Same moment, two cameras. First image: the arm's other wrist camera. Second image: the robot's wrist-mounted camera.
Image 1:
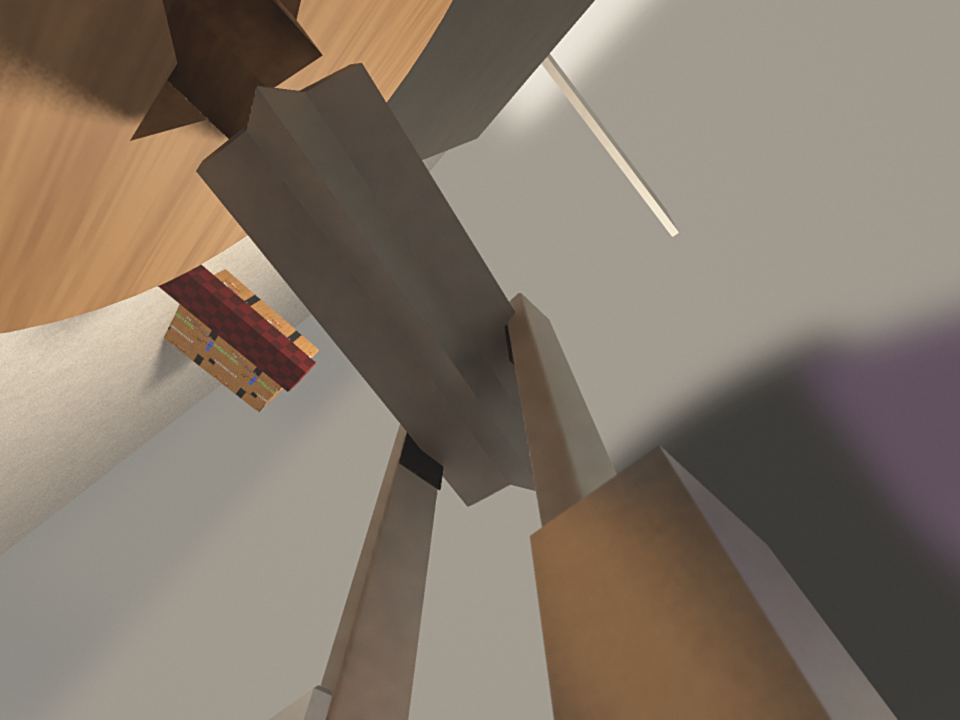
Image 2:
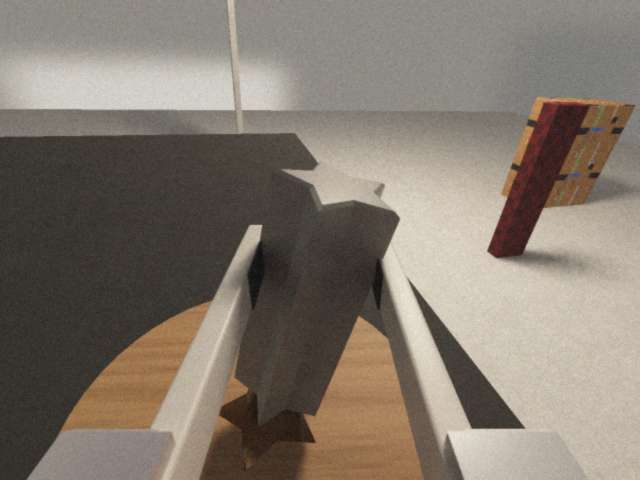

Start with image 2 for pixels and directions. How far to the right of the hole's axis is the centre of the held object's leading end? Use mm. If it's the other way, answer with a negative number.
5.3

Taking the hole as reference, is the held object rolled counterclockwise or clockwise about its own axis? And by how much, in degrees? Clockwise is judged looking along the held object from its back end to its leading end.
Clockwise, 4°

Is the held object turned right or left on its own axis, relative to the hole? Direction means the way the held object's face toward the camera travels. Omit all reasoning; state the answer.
Left

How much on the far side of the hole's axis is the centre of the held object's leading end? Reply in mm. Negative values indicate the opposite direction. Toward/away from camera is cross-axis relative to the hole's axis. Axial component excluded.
5.1

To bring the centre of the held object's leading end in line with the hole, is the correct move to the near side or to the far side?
Near side

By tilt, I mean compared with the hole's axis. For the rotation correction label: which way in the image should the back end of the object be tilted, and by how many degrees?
Left, 11°

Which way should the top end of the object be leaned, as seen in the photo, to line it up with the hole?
Left
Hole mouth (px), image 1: (241, 59)
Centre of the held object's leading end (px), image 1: (283, 121)
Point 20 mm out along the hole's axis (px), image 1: (319, 139)
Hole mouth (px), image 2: (269, 409)
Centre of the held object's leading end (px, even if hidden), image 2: (279, 386)
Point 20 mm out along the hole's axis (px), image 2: (268, 384)
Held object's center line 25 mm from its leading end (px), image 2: (289, 352)
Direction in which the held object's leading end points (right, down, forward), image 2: [-0.25, 0.83, 0.49]
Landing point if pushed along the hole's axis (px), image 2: (279, 398)
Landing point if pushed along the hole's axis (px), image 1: (247, 84)
